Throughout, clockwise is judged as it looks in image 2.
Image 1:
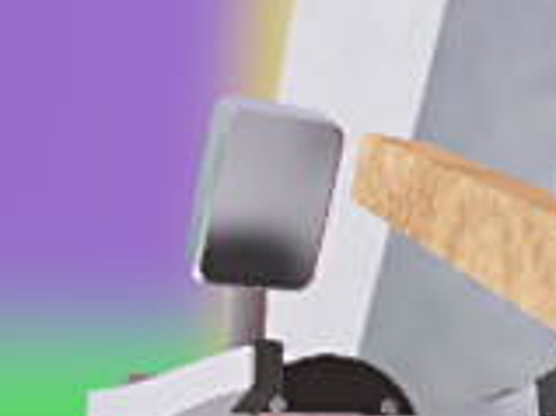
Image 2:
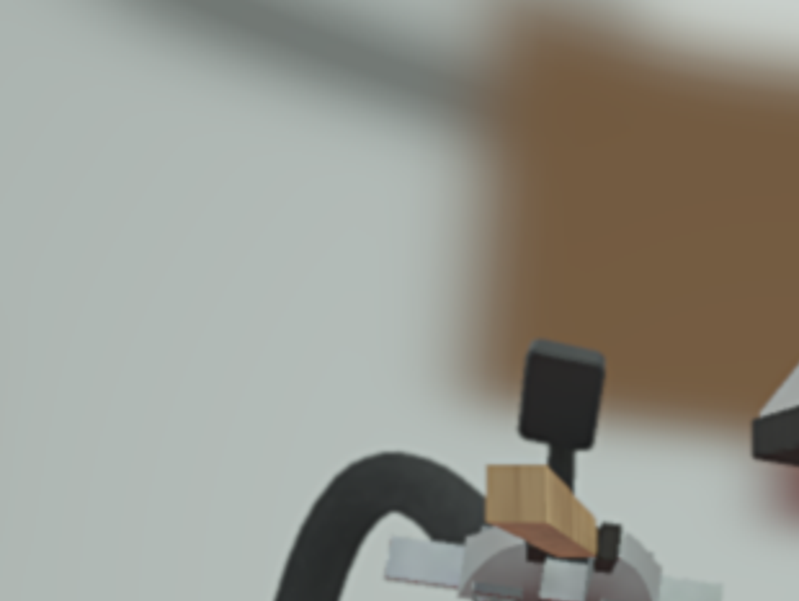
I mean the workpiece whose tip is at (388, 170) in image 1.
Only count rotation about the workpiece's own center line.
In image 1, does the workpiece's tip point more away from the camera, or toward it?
Away
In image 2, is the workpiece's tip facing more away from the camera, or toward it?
Toward
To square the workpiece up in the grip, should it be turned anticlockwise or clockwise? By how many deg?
8.8° clockwise
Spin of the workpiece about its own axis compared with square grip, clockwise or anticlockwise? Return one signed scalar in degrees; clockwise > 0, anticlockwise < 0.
-8.8
